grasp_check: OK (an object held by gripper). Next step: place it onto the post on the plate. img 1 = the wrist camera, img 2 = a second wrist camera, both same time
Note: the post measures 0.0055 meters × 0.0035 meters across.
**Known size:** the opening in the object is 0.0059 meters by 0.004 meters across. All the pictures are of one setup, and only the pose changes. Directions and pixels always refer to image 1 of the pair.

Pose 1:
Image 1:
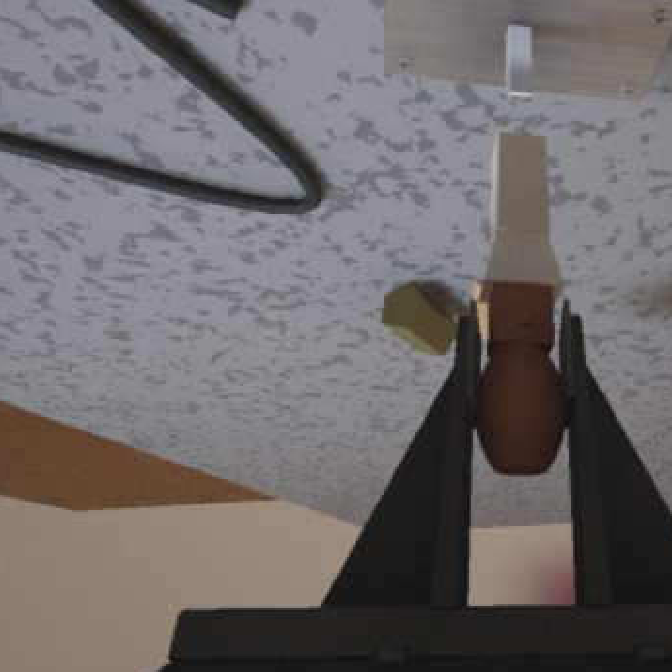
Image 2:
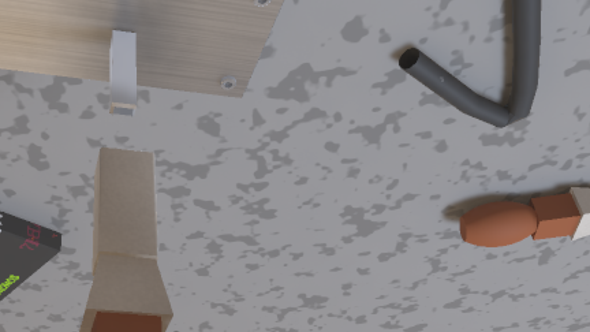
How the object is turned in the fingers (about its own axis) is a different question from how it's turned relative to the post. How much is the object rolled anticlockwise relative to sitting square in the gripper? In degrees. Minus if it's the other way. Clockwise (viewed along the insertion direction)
-10

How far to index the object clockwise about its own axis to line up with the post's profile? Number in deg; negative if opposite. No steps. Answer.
0

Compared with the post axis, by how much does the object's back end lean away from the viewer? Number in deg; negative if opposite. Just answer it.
0
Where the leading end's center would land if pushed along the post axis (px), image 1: (518, 99)

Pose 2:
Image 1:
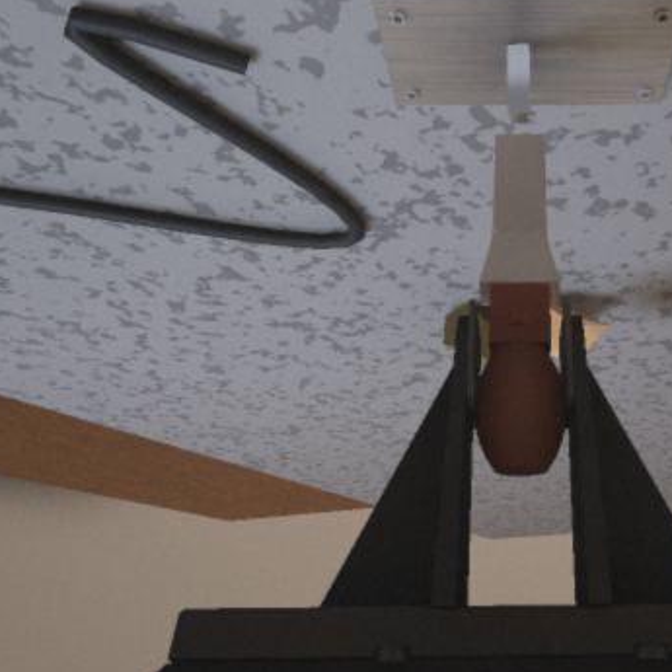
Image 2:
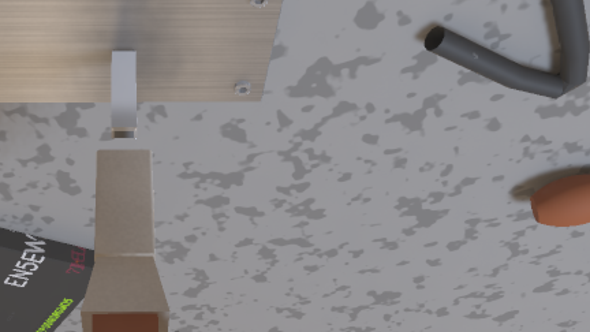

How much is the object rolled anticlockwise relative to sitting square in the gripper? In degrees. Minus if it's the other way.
0

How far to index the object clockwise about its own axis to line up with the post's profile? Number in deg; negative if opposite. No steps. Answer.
0

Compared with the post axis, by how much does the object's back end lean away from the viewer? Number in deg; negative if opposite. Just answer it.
0
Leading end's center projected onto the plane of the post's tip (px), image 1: (518, 120)

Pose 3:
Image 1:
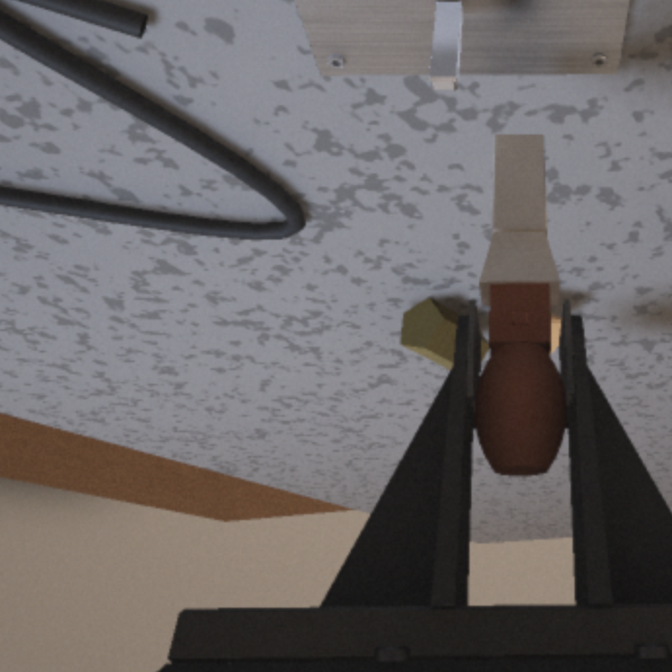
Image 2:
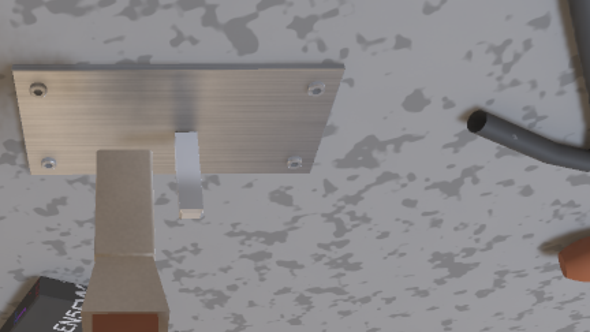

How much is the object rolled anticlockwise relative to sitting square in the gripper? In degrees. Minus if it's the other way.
0

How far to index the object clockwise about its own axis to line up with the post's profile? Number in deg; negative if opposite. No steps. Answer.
0

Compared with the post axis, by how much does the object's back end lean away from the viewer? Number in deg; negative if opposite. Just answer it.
0
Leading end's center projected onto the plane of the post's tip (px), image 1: (518, 145)

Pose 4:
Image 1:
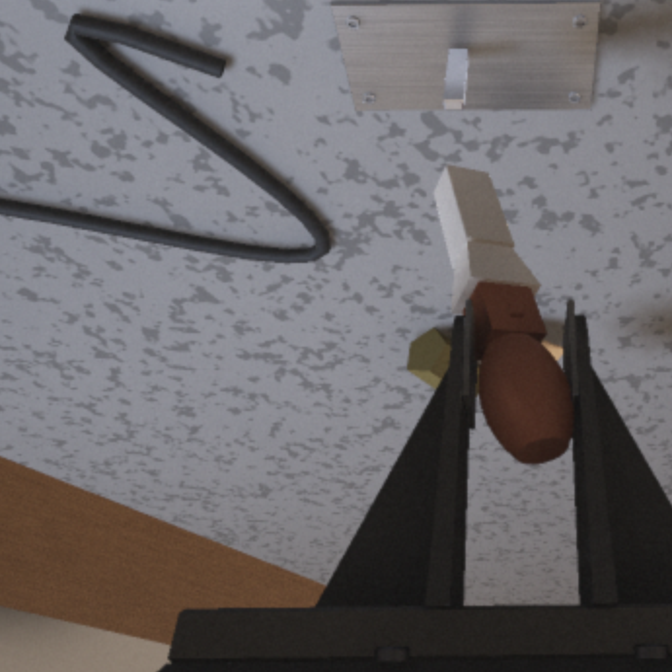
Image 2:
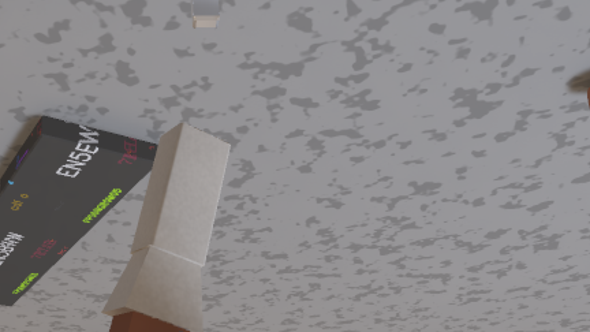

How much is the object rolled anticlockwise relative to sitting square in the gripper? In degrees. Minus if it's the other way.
-25

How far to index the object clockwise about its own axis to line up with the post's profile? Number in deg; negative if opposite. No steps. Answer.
-26

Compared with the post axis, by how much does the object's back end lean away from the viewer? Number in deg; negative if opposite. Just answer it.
-8
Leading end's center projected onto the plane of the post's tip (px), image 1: (467, 105)
